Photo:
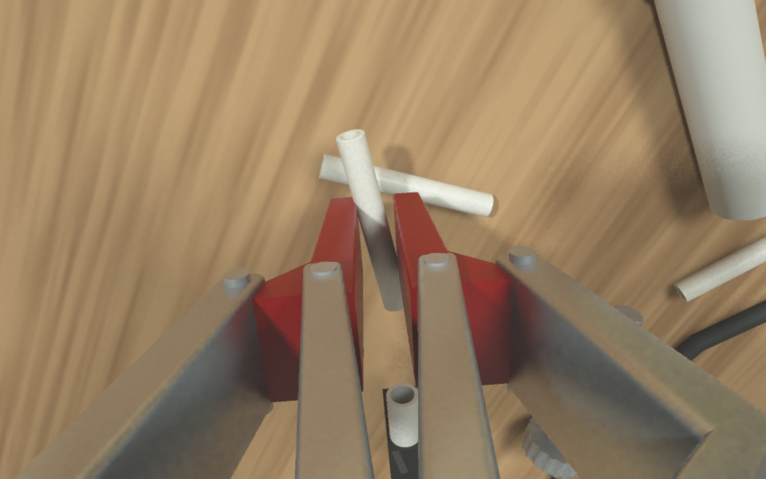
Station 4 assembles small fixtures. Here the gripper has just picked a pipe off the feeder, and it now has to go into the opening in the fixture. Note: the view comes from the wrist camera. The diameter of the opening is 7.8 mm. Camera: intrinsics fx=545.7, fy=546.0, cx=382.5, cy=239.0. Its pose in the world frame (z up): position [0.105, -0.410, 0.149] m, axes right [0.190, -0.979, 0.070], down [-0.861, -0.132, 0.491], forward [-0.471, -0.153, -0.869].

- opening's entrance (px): [402, 394]
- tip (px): [396, 303]
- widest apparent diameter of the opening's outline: 24 px
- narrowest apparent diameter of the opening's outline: 18 px
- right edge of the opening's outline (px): [414, 393]
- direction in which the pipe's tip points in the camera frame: [0.23, 0.84, 0.50]
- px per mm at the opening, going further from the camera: 2.3
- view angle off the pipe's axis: 53°
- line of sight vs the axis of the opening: 44°
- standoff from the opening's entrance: 37.8 mm
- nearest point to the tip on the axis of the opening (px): [395, 299]
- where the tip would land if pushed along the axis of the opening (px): [403, 399]

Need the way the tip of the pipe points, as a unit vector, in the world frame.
[-0.91, -0.41, 0.00]

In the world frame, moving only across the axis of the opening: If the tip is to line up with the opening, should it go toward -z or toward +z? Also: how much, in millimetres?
-z, 1.9 mm

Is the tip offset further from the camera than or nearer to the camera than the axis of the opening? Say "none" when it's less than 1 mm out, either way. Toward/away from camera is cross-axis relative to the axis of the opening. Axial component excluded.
nearer

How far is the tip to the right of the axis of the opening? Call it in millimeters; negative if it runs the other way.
0.1

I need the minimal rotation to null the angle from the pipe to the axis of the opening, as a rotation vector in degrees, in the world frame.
[0, 0, -9]
